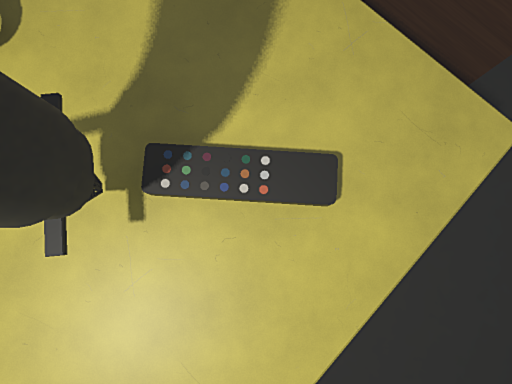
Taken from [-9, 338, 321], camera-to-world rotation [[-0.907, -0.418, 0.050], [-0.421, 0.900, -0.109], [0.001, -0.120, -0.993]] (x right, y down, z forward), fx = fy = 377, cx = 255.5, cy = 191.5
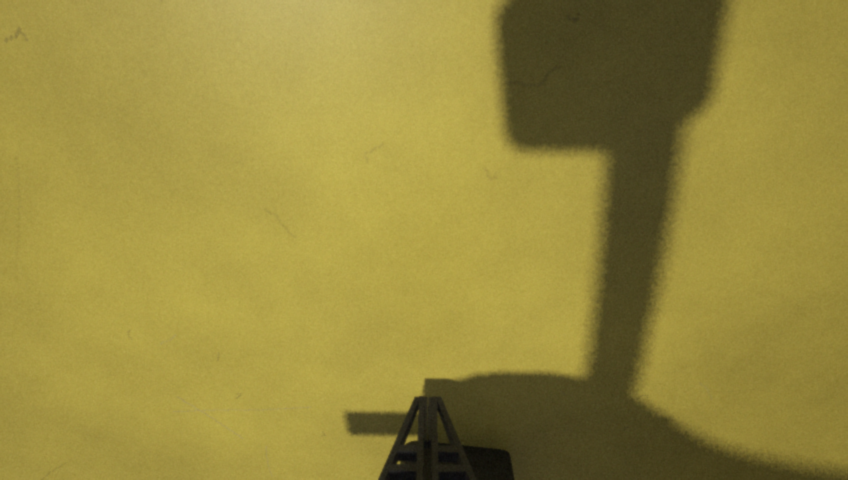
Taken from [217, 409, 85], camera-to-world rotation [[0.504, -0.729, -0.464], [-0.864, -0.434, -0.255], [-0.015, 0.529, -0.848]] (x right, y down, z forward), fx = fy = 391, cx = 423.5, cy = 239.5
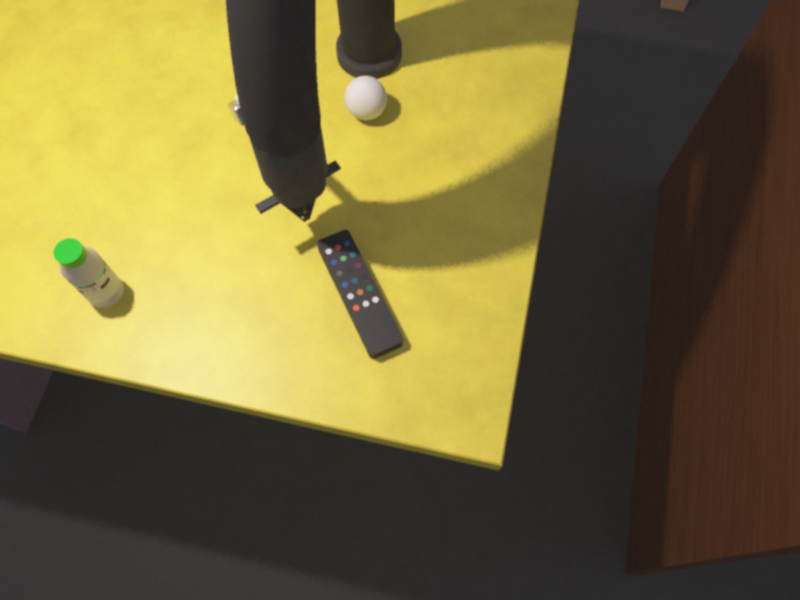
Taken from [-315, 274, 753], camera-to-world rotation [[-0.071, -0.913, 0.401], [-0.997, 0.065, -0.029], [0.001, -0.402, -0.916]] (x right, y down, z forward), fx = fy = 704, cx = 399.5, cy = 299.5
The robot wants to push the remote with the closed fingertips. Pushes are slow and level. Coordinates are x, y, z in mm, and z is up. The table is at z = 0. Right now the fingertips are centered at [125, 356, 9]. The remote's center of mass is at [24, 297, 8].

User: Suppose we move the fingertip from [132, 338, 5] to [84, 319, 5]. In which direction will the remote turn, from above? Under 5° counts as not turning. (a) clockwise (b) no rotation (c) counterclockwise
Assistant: b
